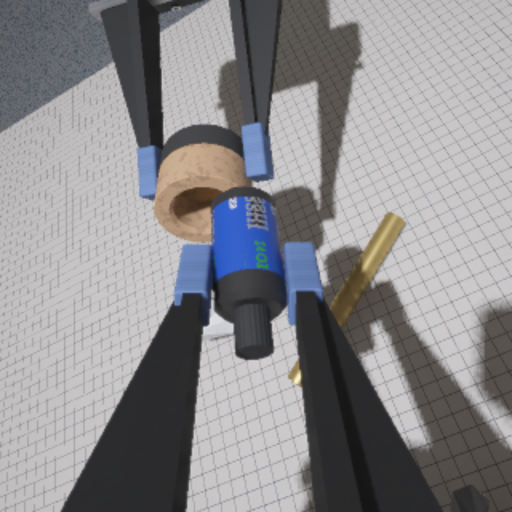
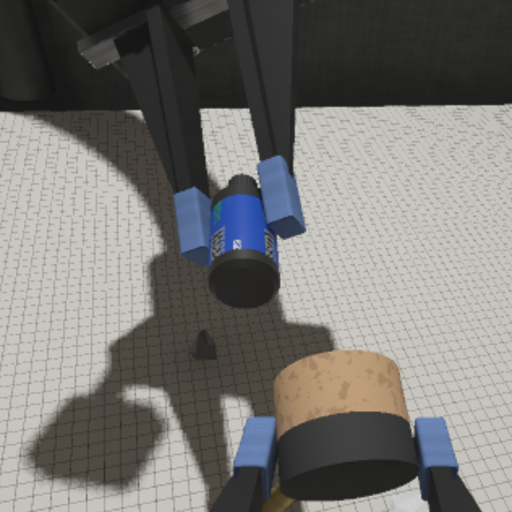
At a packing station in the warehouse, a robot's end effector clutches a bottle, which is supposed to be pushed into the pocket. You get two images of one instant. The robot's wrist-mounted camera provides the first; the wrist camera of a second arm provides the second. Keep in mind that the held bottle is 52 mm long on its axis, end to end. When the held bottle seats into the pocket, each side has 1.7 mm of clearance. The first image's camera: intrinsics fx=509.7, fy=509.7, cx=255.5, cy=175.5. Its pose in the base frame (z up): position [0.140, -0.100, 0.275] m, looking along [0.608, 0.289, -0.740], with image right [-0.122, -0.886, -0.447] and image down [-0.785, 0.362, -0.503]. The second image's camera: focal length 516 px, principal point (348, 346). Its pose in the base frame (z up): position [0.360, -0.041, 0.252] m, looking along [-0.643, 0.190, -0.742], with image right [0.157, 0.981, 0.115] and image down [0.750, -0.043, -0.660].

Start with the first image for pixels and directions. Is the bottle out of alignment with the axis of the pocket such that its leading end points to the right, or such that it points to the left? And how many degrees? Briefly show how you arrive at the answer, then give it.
Leading end at (242, 202)
50 mm back along its center line: (254, 344)
If it were straight, that would be at (245, 334)
The difference has a component of 9.8 px to the right
At about 3.62 px/mm, that's 9.8 / 3.62 = 2.7 mm
Its back end leans asin(2.7 / 50) = 3° that way, so its leading end points to the left
Answer: 3 degrees left
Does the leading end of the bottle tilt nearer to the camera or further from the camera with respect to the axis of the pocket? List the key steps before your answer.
Leading end at (242, 202)
50 mm back along its center line: (254, 344)
If it were straight, that would be at (245, 334)
The difference has a component of 11.4 px further from the camera
At about 1.9 px/mm, that's 11.4 / 1.9 = 6.0 mm
Its back end leans asin(6.0 / 50) = 7° that way, so its leading end points nearer to the camera
Answer: Nearer
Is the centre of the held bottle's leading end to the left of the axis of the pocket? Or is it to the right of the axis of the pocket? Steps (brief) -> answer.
Leading end at (242, 202), pocket at (203, 211)
Gap along the axis ≈ 23.9 mm
Pushed straight in, it lands at (241, 157)
Its miss has a component of 36.8 px to the right
Scale that way ≈ 2.53 px/mm
Offset = 36.8 / 2.53 = 14.5 mm
Answer: Right
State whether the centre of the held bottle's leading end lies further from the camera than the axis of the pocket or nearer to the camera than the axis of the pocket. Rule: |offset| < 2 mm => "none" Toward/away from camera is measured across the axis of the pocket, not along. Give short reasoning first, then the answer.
The first image: leading end at (242, 202), pocket at (203, 211)
The second image: leading end at (244, 289), pocket at (336, 381)
Let g be the gap along the axis, d the offset away from the first image's camera, and s the offset to the right in the first image
s ≈ 14.6 mm
In the first image it looks -3.7 mm out along the axis: 0.73 g + 0.69 d - 0.03 s = -3.7
In the second image it looks 31.6 mm out along the axis: 0.9 g - 0.41 d - 0.15 s = 31.6
Solving: g = 23.9 mm, d = -30.0 mm
Answer: Nearer
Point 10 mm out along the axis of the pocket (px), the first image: (202, 229)
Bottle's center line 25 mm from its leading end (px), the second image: (243, 235)
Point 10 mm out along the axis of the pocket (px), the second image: (333, 354)
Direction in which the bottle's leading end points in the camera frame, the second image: [0.13, 0.79, -0.60]
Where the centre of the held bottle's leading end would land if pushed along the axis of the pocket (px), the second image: (247, 357)
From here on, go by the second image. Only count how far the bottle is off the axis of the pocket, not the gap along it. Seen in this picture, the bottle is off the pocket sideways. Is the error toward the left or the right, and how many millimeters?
Toward the left, 26.1 mm
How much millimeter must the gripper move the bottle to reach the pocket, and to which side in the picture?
26.1 mm to the right
